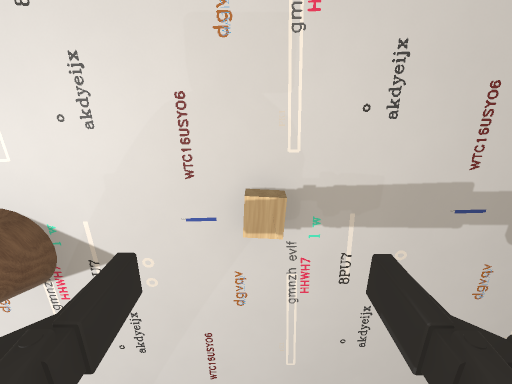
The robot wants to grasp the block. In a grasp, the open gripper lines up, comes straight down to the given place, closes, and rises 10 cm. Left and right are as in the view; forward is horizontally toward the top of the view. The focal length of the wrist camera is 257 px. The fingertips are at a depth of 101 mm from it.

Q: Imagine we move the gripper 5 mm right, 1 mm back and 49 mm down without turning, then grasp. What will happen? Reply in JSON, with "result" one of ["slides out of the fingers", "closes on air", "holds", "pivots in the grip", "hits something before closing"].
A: {"result": "closes on air"}

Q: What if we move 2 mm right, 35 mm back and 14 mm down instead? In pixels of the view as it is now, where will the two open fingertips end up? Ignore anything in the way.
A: [166, 314] and [349, 315]
